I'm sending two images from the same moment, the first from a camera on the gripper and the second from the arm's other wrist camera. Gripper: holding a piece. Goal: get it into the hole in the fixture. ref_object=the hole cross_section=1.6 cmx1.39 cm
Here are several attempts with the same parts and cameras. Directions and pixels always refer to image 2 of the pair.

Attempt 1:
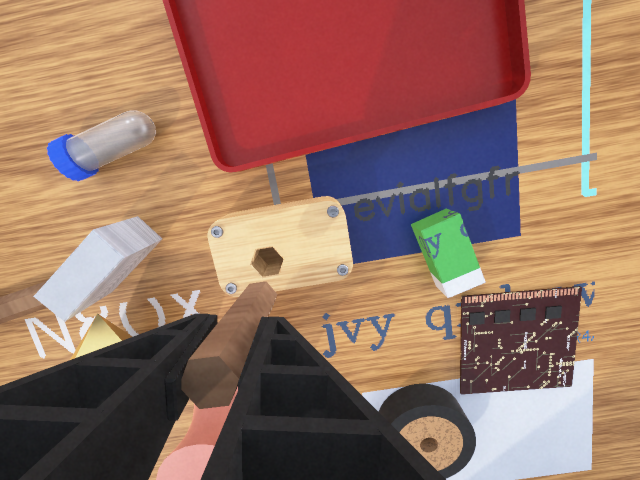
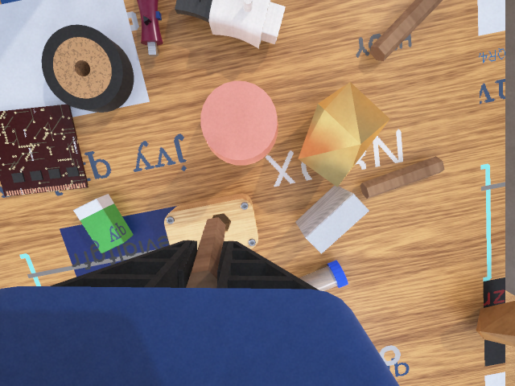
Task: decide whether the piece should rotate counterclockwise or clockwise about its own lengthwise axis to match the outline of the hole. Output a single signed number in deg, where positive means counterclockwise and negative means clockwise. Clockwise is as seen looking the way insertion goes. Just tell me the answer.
1

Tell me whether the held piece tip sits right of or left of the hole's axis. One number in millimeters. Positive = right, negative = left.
-3

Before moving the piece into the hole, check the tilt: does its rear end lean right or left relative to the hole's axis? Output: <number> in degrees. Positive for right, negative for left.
3
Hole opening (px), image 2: (220, 223)

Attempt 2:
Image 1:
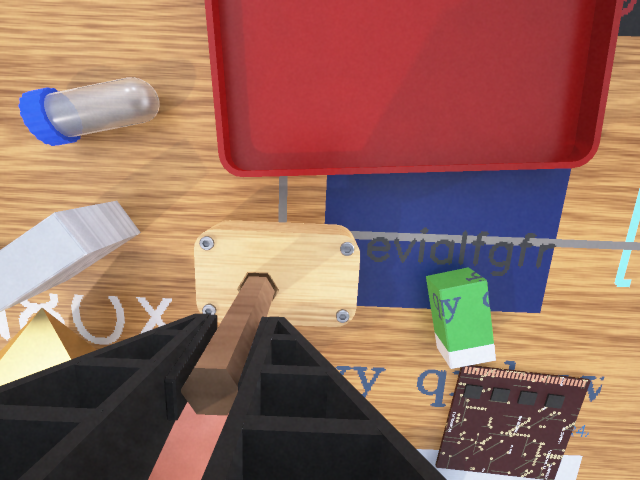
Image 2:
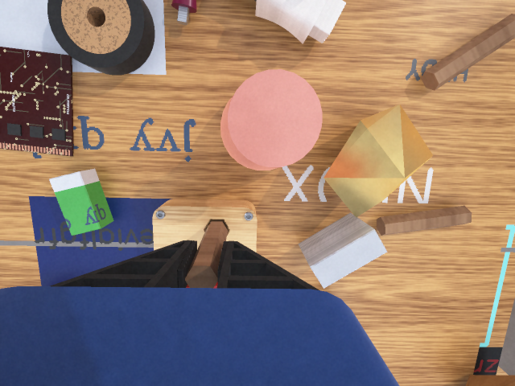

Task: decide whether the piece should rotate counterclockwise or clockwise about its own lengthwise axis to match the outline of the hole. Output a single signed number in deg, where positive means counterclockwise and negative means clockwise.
0

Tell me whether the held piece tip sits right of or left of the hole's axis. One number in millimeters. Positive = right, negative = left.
0

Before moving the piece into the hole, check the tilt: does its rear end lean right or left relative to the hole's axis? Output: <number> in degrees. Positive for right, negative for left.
0
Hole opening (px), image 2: (216, 230)

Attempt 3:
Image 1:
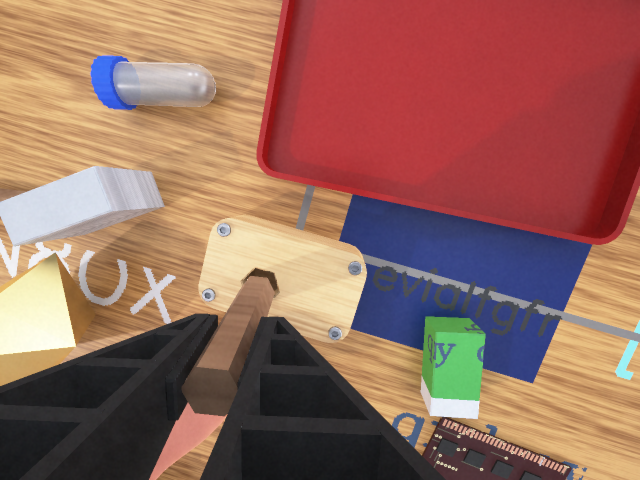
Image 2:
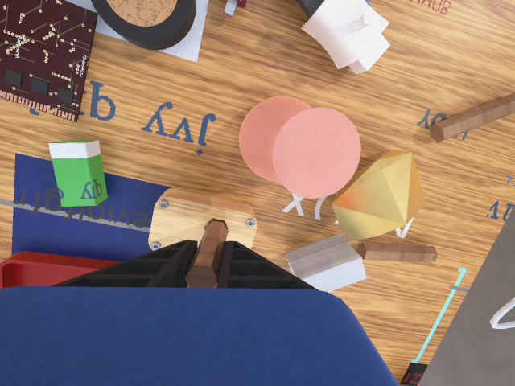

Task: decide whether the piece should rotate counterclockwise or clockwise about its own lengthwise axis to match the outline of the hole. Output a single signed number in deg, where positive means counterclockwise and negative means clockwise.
-8

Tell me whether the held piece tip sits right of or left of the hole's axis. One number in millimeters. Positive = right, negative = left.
0

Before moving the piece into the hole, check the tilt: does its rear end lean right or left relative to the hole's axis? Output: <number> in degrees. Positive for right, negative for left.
-5
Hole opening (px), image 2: (216, 229)

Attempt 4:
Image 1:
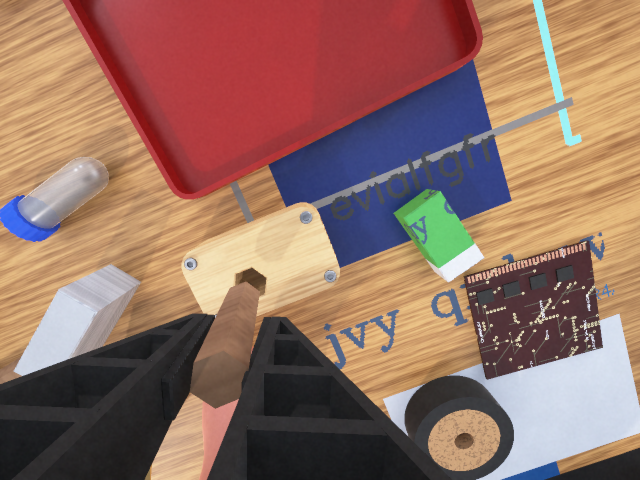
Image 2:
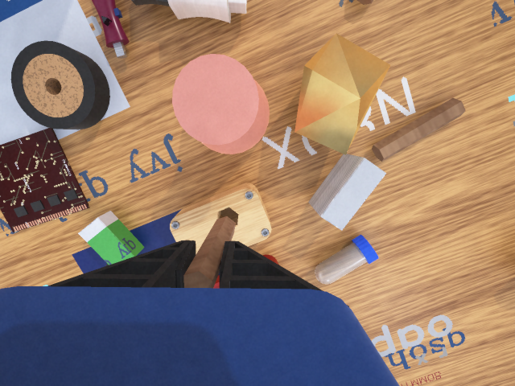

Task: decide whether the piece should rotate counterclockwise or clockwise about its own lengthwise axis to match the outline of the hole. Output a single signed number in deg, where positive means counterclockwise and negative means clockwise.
2

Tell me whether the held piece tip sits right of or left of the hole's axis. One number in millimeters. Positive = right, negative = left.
0

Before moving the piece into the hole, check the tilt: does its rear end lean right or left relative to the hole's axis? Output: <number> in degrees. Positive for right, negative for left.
-4
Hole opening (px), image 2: (227, 218)

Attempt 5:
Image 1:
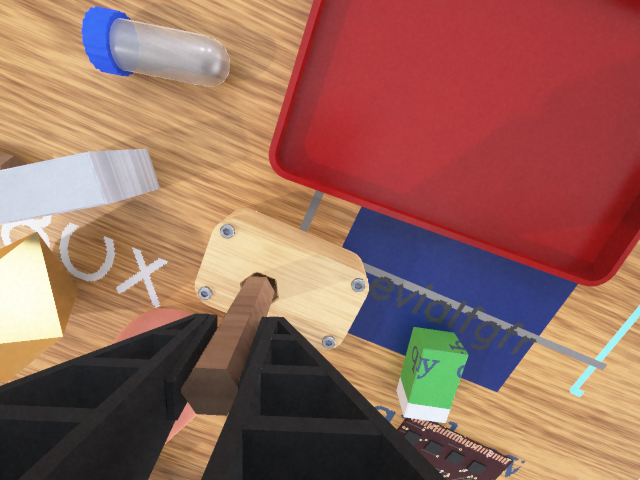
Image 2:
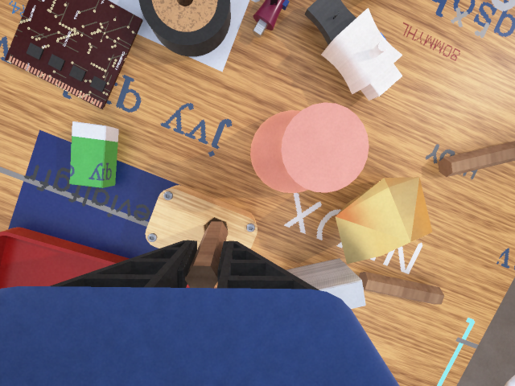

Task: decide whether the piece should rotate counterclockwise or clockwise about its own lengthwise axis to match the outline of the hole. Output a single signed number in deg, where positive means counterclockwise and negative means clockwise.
-20

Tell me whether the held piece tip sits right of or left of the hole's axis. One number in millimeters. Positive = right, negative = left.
1

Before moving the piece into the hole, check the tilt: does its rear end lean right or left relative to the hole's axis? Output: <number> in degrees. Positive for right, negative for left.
0
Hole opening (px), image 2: (215, 229)
